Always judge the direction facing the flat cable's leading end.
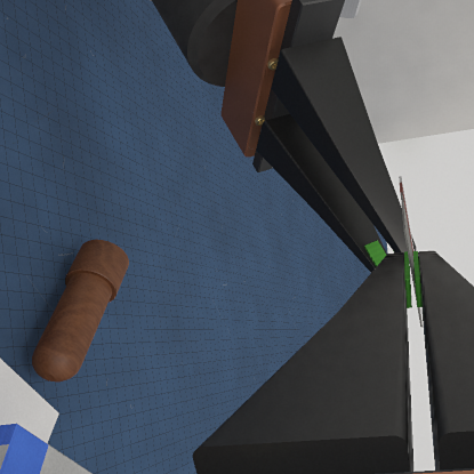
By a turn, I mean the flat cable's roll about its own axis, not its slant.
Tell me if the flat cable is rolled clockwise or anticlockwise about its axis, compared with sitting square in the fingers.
Clockwise
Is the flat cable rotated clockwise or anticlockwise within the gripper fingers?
Clockwise
